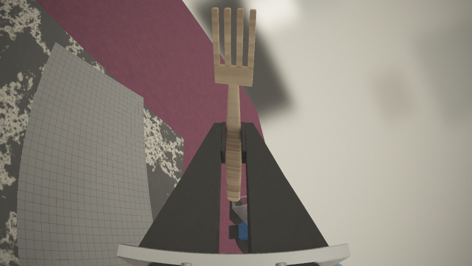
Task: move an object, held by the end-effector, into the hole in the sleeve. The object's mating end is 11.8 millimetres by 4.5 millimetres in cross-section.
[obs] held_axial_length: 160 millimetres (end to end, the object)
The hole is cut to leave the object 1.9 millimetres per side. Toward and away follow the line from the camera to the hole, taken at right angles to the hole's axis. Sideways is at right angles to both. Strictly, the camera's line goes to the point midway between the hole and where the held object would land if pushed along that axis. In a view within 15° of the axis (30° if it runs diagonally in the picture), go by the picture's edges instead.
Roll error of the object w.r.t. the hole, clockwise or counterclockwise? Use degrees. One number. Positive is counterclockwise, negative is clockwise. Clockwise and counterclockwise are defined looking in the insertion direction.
-10
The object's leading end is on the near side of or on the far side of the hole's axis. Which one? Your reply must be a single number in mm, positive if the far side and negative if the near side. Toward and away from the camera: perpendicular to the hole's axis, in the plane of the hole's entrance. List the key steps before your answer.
Leading end at [233, 200], hole at [241, 201]
Gap along the axis ≈ 12.3 mm
Pushed straight in, it lands at [238, 205]
Its miss has a component of 1.3 px to the near side
Scale that way ≈ 0.87 px/mm
Offset = 1.3 / 0.87 = 1.5 mm
Answer: -1.5
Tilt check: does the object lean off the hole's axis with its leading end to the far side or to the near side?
Far side
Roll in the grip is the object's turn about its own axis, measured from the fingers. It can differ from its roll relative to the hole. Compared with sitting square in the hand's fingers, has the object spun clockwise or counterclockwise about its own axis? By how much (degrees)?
10° clockwise
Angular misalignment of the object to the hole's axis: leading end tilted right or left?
Left
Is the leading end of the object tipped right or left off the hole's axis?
Left
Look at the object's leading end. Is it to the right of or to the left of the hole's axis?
Left
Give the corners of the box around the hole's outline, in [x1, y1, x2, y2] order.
[233, 197, 248, 206]
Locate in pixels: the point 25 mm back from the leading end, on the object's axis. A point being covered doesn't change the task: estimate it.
[233, 186]
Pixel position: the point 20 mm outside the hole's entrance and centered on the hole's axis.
[233, 191]
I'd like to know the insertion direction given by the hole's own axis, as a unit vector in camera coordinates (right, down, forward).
[0.34, 0.67, 0.66]
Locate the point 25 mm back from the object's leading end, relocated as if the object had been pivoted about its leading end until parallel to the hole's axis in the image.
[222, 186]
